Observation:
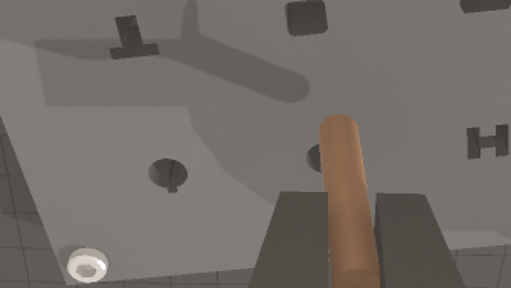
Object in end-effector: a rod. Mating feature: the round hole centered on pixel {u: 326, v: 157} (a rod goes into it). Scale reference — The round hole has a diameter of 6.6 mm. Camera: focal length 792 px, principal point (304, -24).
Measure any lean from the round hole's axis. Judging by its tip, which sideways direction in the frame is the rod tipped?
Left
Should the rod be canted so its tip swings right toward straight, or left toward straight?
Right
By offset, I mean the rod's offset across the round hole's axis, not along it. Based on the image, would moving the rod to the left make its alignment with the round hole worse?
No
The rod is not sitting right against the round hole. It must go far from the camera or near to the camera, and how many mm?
Far from the camera, by 11 mm.
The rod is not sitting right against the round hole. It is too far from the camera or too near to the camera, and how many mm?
Too near to the camera, by 11 mm.
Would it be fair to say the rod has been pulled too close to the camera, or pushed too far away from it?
pulled
